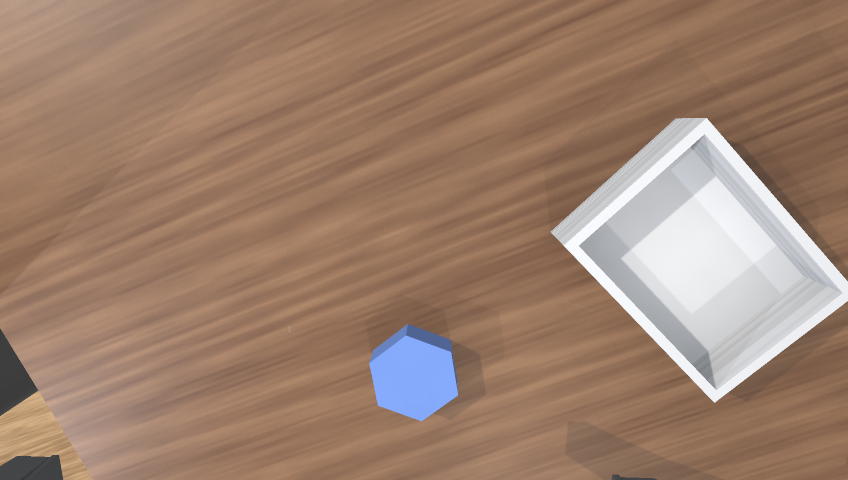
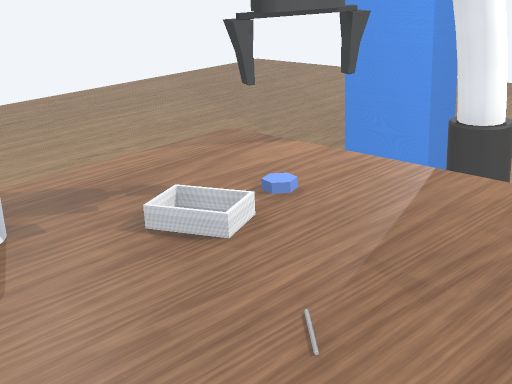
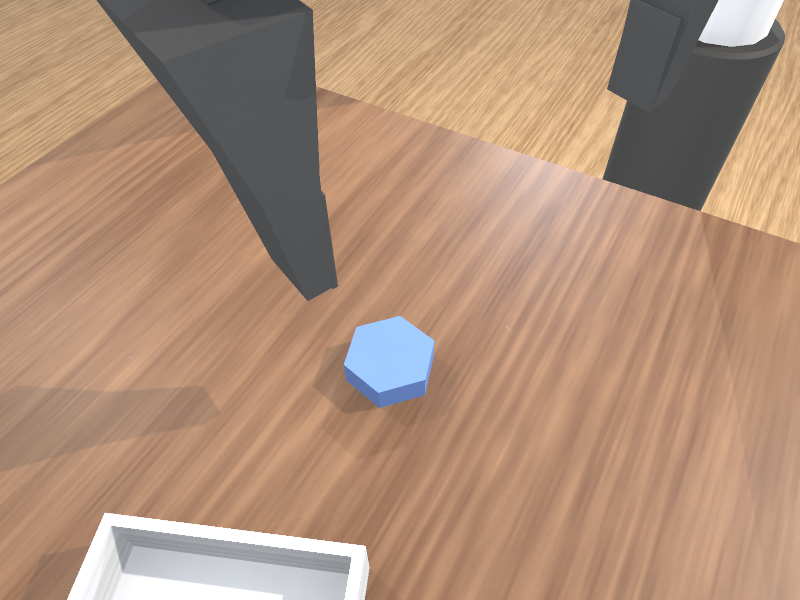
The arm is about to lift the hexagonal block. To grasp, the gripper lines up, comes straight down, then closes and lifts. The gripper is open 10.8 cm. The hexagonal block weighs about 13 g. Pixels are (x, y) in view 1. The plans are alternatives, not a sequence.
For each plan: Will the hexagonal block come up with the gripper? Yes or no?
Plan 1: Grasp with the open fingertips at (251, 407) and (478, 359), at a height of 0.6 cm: Yes
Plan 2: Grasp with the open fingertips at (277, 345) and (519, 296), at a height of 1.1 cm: No
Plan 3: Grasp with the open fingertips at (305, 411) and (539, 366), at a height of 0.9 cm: Yes
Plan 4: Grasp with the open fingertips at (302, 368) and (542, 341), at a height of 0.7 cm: Yes
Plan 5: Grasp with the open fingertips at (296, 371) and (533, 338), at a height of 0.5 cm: Yes
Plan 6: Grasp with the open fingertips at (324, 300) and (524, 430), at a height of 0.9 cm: Yes
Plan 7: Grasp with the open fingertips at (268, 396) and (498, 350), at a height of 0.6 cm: Yes
